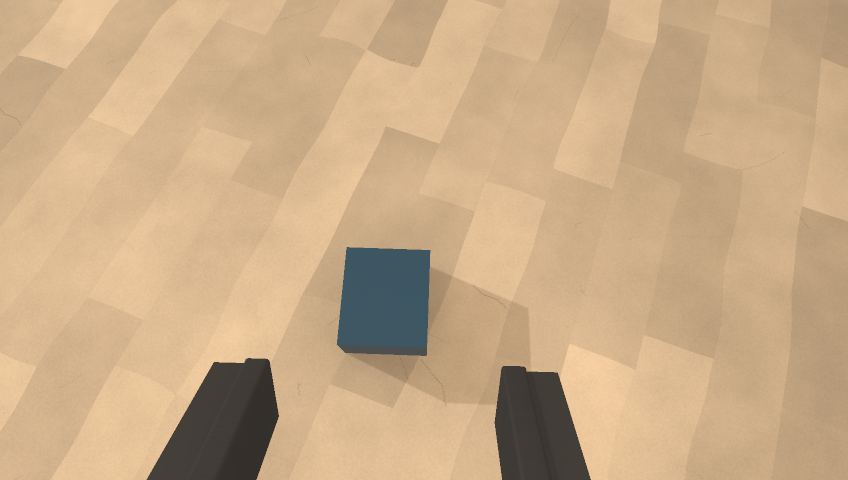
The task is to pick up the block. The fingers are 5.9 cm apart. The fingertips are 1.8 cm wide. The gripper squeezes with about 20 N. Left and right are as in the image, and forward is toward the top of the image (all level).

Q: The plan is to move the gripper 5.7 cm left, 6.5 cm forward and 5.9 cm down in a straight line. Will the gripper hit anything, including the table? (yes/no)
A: yes
